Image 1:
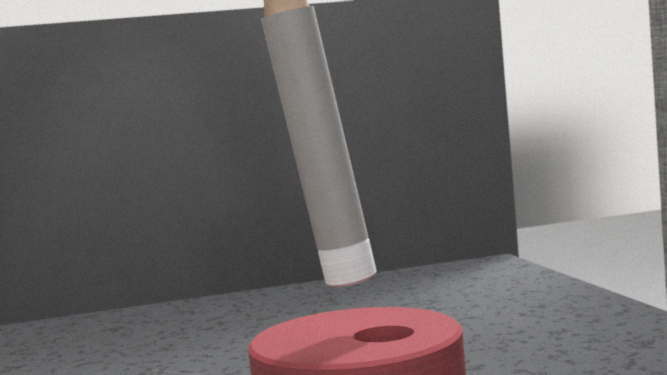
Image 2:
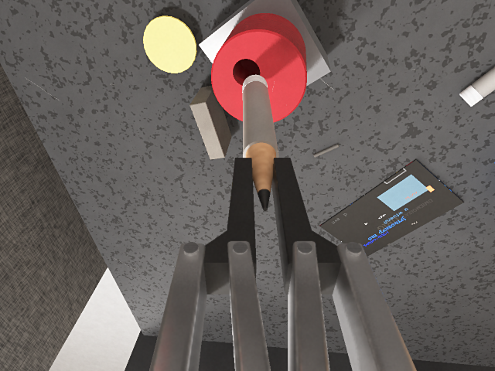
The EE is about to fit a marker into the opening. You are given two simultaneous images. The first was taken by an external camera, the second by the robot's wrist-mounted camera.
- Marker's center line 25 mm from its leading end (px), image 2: [256, 100]
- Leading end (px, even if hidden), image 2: [254, 86]
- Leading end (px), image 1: [351, 279]
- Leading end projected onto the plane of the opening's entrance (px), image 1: [356, 335]

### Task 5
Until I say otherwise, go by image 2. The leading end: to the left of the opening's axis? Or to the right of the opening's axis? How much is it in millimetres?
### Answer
9 mm right

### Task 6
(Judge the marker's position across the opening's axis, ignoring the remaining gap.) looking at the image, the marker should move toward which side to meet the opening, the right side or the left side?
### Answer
the left side
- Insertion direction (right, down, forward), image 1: [0.10, 0.99, 0.10]
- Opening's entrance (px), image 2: [246, 72]
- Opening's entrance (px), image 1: [383, 333]
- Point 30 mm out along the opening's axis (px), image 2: [240, 87]
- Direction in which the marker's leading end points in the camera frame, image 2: [0.00, -0.61, 0.80]
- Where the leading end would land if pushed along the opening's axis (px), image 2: [257, 77]
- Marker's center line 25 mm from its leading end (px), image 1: [334, 208]
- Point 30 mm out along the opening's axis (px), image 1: [375, 247]

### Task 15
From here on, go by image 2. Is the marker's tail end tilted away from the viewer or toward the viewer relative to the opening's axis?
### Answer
Toward

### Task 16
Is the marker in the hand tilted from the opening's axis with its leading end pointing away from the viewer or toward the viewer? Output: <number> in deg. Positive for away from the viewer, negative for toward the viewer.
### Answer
3

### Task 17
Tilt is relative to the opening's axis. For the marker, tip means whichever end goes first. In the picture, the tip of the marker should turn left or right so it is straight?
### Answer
right

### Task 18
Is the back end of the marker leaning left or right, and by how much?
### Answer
Right, 8°
